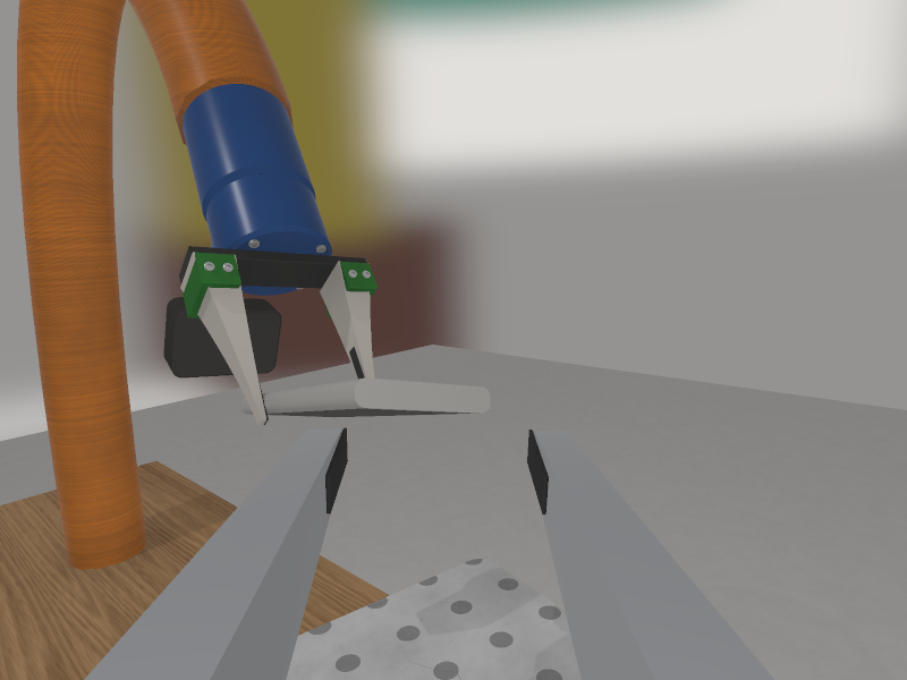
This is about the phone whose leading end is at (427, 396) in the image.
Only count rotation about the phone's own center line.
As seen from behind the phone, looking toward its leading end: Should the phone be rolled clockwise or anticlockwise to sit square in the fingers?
Clockwise

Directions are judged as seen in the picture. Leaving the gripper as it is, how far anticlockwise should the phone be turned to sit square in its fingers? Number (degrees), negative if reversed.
8.1
